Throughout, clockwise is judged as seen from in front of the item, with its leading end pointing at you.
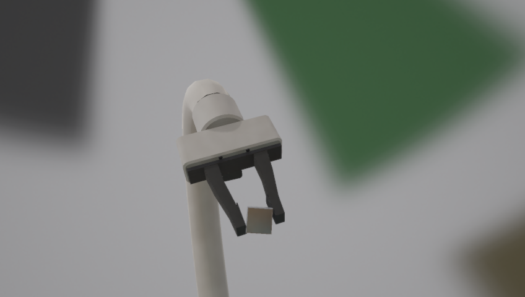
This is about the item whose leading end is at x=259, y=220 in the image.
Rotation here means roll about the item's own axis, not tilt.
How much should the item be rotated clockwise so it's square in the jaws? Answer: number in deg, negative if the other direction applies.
-19.9
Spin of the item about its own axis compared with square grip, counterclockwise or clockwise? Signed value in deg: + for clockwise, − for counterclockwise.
19.9
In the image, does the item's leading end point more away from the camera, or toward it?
toward
